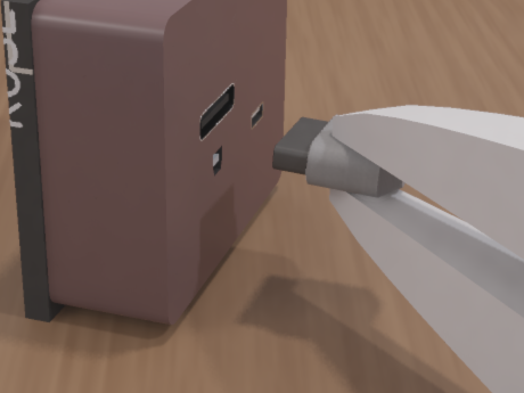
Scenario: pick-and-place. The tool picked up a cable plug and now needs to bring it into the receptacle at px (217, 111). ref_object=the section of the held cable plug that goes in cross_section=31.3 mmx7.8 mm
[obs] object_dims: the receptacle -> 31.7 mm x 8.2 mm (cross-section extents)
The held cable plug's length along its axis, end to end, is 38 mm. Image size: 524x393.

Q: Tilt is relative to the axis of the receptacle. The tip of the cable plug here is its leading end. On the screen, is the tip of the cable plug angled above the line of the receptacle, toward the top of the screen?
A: Yes
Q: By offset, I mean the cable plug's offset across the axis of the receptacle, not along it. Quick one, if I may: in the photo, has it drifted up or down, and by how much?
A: Down, 6.4 mm
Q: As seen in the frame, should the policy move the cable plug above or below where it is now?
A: Above
